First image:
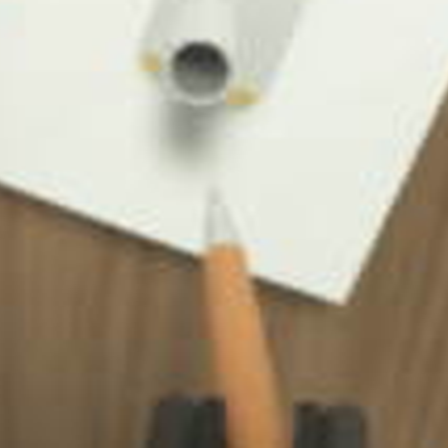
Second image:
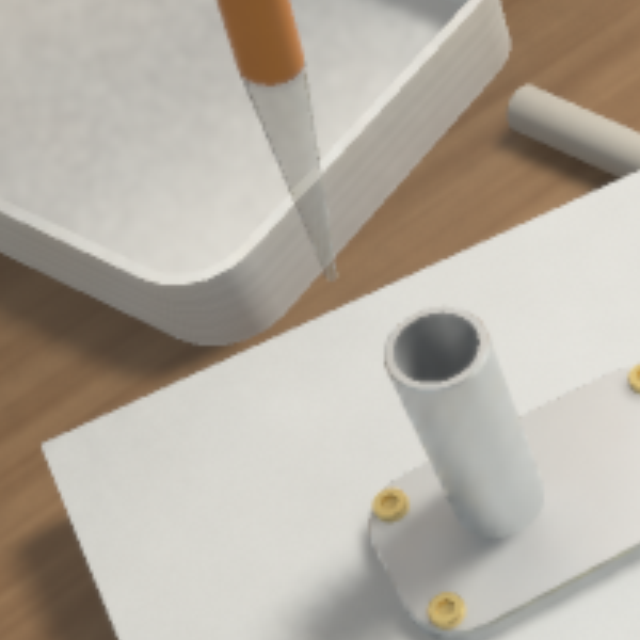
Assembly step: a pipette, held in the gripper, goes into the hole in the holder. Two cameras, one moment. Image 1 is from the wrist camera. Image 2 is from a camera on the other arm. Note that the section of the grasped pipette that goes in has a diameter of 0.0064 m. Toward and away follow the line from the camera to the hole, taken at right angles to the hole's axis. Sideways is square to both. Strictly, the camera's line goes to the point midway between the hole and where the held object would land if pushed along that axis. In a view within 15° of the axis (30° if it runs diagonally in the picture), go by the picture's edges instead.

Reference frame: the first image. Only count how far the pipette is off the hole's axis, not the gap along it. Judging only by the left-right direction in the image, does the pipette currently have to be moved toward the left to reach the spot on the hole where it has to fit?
Yes
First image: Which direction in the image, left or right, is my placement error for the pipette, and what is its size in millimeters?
Right, 5.4 mm
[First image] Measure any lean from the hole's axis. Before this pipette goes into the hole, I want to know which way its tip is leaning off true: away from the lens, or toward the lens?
Away from the lens
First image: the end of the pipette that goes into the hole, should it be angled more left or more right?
right
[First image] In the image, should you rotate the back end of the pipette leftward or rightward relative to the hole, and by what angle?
Leftward, 5°
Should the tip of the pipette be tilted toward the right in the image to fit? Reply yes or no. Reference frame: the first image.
yes
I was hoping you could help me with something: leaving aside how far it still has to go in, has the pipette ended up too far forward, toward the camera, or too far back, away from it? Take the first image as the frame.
back
